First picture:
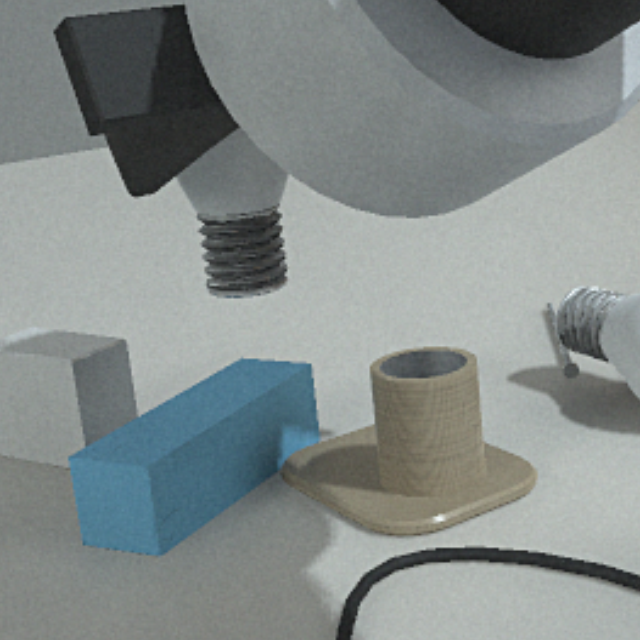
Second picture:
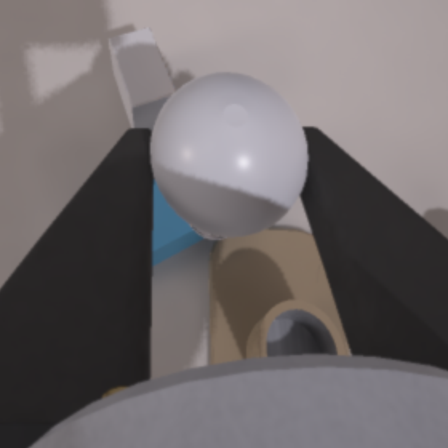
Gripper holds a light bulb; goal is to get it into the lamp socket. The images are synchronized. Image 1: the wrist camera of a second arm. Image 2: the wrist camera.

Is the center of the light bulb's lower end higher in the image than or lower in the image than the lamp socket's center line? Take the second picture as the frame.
higher
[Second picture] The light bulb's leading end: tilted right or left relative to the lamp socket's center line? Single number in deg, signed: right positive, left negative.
0.0
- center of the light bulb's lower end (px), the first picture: x=248, y=287
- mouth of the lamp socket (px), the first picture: x=423, y=363
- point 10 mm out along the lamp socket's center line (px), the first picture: x=419, y=316
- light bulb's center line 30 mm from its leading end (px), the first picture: x=230, y=141
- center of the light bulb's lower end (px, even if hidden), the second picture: x=214, y=206
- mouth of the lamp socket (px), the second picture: x=301, y=351
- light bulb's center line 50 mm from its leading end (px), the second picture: x=234, y=121
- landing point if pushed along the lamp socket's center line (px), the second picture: x=210, y=224
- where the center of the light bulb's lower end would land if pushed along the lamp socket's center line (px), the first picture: x=257, y=361
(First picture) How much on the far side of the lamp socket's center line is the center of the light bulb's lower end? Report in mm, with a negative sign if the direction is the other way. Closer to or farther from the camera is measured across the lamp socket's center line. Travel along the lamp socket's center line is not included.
13.2
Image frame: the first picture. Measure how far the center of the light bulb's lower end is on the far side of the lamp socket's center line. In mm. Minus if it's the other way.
13.2
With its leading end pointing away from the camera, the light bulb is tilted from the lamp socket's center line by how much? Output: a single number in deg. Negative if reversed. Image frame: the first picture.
0.0
